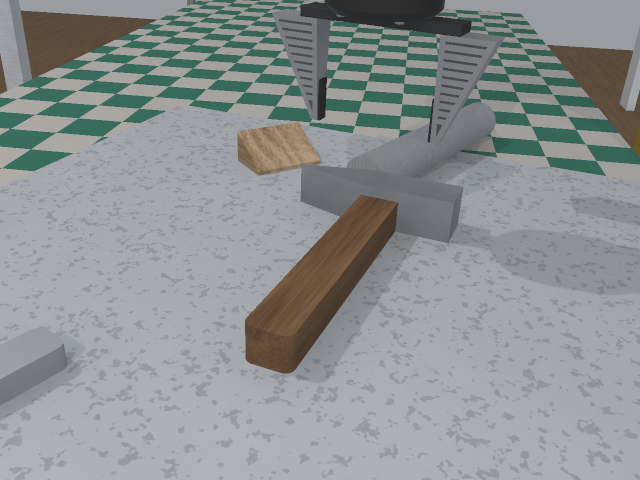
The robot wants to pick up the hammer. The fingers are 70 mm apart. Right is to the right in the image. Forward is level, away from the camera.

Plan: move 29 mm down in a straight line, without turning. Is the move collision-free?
Yes
